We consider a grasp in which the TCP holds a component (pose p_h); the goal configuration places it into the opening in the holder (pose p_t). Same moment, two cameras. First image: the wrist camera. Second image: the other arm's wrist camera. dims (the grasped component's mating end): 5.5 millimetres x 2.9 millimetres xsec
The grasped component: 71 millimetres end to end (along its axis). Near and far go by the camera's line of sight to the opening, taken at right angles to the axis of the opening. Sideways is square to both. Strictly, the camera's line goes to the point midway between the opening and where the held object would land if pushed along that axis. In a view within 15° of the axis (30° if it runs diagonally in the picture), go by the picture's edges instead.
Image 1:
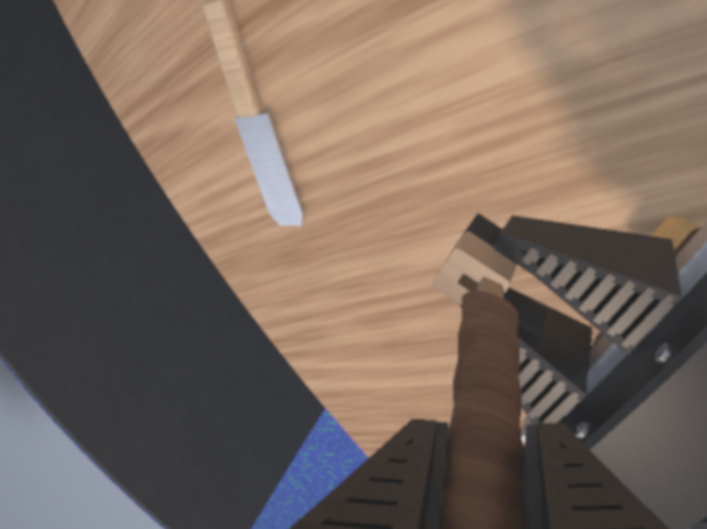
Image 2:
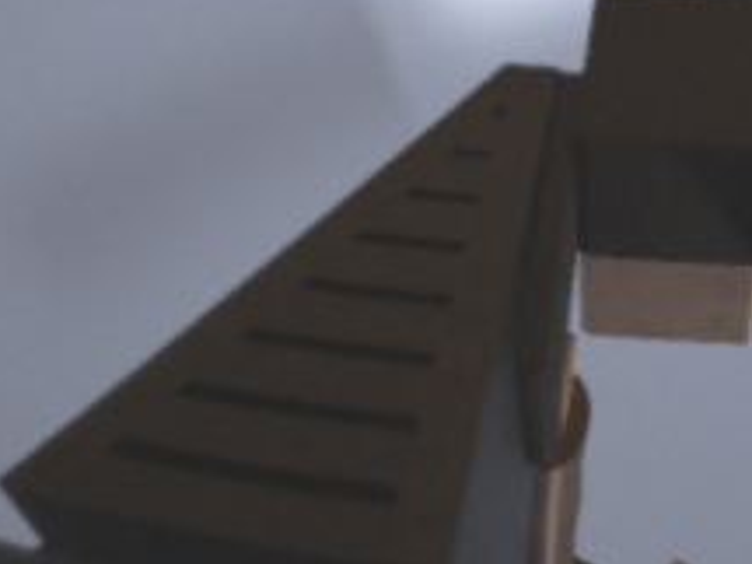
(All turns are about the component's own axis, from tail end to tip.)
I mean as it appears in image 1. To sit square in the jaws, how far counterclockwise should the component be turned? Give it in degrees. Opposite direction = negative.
26.0

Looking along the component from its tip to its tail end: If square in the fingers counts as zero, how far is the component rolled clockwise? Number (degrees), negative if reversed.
-26.0
